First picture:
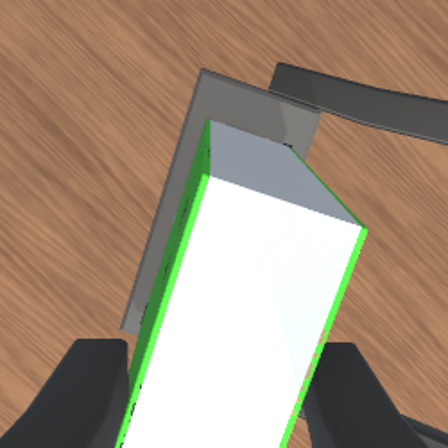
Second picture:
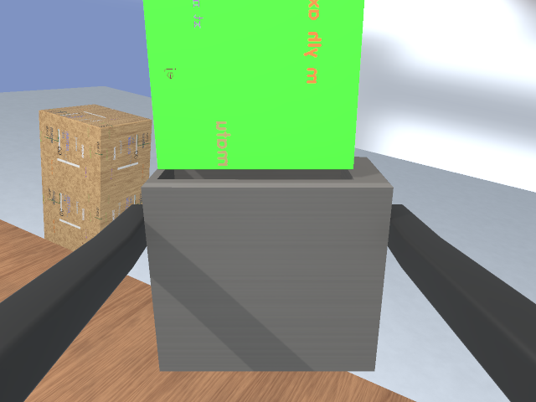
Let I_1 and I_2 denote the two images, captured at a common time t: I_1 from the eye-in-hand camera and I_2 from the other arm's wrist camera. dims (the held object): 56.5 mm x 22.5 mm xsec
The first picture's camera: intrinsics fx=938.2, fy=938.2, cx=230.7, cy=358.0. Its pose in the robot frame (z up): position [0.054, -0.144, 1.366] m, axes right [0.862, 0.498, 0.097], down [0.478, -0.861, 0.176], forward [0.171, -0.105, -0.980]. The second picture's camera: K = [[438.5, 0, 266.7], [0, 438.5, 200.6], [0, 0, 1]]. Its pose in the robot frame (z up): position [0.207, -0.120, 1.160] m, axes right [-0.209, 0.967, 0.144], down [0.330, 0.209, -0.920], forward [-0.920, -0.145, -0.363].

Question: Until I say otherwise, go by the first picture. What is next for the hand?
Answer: It's lined up and straight, so push it straight in.

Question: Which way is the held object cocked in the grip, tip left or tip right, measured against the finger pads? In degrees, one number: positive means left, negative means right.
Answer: +1

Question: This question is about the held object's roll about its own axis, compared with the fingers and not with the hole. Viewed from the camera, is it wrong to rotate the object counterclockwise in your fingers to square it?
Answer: No

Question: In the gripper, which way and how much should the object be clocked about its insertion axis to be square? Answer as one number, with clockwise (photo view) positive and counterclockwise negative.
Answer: -17°
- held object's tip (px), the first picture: x=214, y=239
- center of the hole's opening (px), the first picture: x=214, y=237
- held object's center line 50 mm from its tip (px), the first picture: x=214, y=282
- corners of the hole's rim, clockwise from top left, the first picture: x=206, y=116, x=292, y=145, x=221, y=350, x=139, y=324
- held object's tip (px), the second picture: x=256, y=160
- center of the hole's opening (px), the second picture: x=256, y=168
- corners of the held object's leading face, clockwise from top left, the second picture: x=173, y=151, x=341, y=151, x=353, y=169, x=157, y=169
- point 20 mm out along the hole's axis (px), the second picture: x=255, y=104
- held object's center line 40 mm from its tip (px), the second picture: x=255, y=22
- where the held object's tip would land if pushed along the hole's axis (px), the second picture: x=256, y=168
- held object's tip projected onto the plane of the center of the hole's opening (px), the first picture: x=213, y=237
